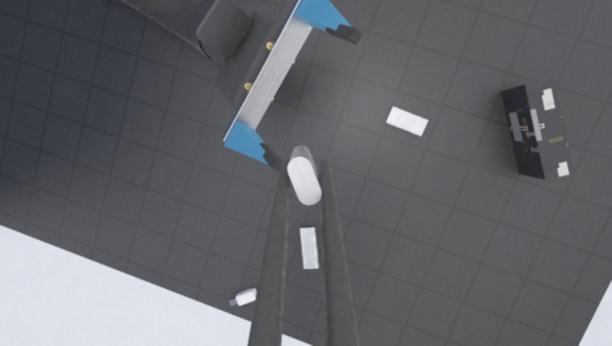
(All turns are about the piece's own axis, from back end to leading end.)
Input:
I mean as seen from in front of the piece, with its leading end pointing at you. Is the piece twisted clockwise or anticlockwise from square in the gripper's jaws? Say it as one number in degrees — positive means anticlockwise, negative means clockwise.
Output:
-21
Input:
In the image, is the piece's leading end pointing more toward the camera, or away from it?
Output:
away
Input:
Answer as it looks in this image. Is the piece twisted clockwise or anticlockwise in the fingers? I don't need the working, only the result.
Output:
anticlockwise
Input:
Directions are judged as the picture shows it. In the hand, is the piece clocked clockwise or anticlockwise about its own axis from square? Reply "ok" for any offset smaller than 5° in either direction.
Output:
anticlockwise
